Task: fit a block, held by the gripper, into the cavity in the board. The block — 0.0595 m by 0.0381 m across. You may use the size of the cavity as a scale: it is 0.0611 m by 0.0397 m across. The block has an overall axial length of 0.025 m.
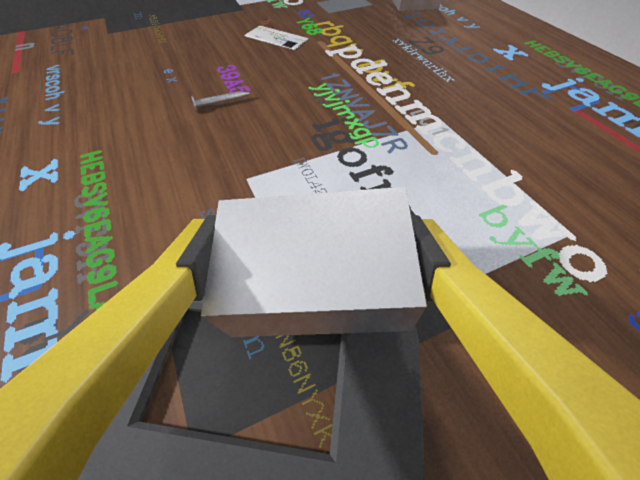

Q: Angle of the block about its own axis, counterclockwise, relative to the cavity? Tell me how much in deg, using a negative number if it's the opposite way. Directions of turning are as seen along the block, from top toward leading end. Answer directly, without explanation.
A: 8
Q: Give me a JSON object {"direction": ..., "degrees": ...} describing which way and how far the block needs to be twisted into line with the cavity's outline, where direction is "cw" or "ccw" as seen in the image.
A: {"direction": "cw", "degrees": 8}
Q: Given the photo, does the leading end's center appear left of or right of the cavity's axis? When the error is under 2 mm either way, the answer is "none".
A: Right
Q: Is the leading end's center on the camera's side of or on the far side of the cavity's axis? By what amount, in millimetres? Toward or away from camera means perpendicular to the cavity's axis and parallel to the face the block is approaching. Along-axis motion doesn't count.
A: Far side, 20.9 mm
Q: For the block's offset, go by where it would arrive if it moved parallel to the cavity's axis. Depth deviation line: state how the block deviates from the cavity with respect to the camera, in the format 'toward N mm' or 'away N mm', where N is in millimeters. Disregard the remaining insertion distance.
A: away 20.9 mm
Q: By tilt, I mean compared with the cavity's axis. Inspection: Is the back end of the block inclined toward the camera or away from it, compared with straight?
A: The back end is inclined 6° toward the camera.
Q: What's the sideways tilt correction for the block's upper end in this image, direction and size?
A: Right, 8°
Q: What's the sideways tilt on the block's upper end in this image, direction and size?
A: Left, 8°
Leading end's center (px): [318, 280]
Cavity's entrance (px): [247, 370]
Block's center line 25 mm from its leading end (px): [310, 247]
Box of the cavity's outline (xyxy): [135, 305, 342, 453]
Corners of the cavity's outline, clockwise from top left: [183, 305], [342, 327], [330, 453], [135, 420]
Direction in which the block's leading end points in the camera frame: [0.11, 0.48, 0.87]
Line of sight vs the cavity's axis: 19 degrees
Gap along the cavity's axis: 13.5 mm
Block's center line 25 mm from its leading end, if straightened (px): [319, 237]
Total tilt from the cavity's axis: 10 degrees
